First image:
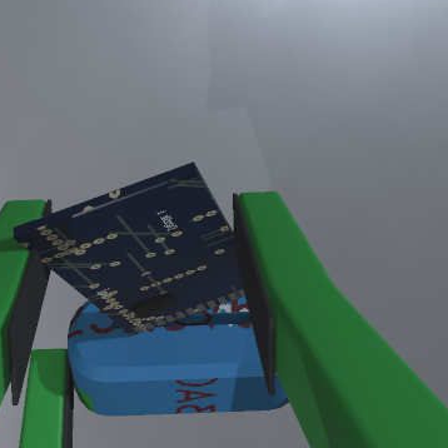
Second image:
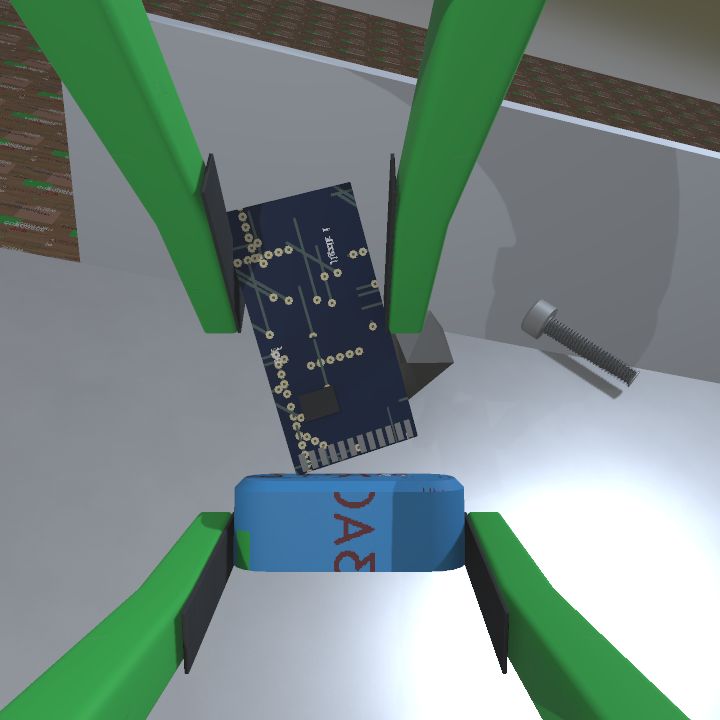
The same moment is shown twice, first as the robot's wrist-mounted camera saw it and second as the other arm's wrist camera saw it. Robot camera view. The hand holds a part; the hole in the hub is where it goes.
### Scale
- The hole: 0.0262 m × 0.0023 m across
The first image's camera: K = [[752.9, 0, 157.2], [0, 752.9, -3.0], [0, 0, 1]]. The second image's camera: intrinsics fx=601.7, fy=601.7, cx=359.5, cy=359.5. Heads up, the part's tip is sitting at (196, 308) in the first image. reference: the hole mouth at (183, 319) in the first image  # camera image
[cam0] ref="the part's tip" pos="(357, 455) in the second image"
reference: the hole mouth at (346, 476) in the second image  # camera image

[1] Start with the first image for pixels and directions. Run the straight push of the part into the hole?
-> No. Tilt the part's tail end 14° to the right and 14° further from the camera, pivoting on its leading end. Turn it 11° clockwise, as seen from its tail end. Shift the part 2.2 mm to the left. Then slide it straight in.
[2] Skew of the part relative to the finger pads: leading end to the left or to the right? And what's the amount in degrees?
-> Right, 15°
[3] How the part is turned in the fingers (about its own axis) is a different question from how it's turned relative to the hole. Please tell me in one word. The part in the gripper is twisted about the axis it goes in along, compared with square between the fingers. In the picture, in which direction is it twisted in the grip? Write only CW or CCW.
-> CCW
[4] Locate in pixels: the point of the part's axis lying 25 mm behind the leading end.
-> (159, 265)
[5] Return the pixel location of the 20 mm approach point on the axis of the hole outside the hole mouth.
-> (184, 260)
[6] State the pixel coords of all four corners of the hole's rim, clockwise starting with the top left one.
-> (113, 316), (253, 311), (255, 323), (113, 328)
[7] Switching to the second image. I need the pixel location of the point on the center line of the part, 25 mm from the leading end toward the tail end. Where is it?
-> (324, 334)
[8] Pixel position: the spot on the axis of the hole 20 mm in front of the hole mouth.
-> (346, 376)
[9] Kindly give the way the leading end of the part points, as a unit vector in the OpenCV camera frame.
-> [0.26, 0.96, 0.13]
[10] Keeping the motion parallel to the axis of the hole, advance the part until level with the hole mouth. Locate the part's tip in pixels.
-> (357, 476)
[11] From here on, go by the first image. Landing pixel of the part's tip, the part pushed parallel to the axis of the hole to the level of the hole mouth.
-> (196, 320)
